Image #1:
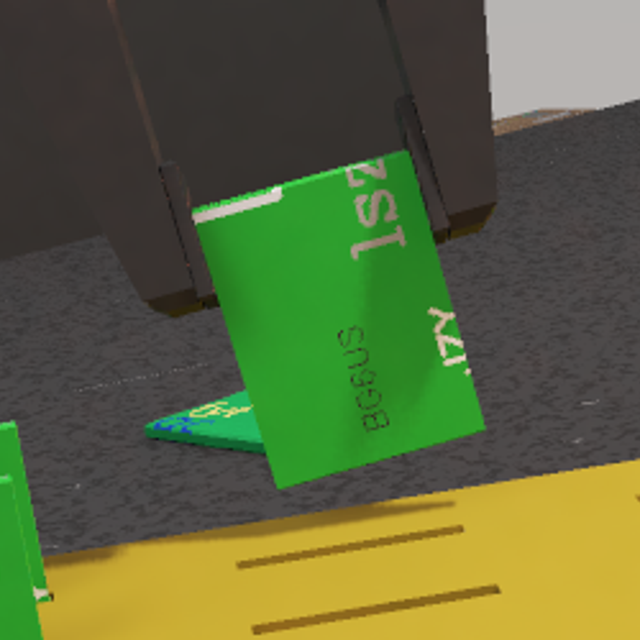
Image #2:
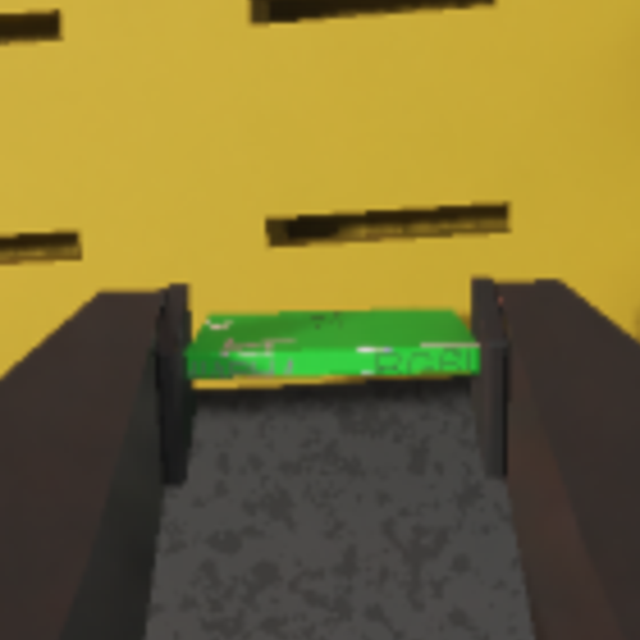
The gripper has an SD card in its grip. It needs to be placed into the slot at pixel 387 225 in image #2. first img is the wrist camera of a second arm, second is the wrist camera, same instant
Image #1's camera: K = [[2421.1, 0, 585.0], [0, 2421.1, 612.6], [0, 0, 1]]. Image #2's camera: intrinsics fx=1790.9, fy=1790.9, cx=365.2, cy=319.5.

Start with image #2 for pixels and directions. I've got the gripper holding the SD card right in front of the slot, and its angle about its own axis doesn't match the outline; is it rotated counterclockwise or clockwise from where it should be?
It's rotated 3° clockwise from where it should be.
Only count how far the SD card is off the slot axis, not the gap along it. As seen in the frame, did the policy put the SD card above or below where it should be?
Below
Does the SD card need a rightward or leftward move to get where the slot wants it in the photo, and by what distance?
Rightward, 4.8 mm
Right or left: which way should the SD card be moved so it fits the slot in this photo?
right
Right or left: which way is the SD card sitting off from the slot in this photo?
left
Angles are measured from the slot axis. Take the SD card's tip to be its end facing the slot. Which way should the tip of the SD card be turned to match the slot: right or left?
Right
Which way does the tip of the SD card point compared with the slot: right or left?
Left
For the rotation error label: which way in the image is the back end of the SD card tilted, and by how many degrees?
Right, 8°
